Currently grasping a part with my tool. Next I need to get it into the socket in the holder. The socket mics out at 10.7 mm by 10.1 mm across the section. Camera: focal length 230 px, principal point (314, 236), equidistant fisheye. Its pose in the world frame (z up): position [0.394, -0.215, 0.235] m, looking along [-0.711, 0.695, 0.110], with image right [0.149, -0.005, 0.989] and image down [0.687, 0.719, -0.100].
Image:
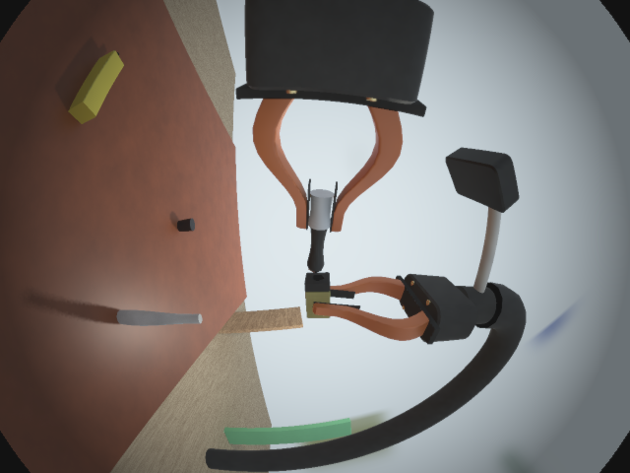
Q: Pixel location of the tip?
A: (315, 269)

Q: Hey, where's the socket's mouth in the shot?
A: (317, 277)

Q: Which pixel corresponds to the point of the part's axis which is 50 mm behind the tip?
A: (320, 207)

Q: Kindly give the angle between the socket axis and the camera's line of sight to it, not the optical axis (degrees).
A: 63 degrees

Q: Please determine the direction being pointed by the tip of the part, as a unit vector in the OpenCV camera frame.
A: [-0.08, 0.90, 0.42]

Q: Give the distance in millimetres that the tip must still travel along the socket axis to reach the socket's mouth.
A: 7.0 mm

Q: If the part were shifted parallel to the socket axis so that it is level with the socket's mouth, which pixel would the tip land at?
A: (315, 277)

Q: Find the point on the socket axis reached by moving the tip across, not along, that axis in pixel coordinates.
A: (317, 269)

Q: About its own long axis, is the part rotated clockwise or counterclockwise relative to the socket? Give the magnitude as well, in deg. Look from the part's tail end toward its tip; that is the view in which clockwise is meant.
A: Can't tell exactly from this view: probably between 30 degrees clockwise and 5 degrees counterclockwise. I'd look again from closer, or from another side.

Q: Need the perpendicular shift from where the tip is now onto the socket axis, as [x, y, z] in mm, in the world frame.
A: [0.9, -0.4, 1.5]

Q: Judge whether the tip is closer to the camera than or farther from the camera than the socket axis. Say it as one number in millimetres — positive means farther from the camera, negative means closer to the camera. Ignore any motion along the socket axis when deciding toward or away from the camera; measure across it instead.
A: 0.8

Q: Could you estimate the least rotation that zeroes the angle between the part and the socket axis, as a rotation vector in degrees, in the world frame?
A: [5, -3, -9]

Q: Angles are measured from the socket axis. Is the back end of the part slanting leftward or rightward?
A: It slants rightward.

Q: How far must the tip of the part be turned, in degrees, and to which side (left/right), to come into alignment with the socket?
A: 7 degrees, right

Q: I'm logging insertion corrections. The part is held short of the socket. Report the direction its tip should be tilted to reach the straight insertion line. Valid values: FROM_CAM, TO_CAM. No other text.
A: TO_CAM

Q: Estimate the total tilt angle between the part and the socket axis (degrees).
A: 10 degrees
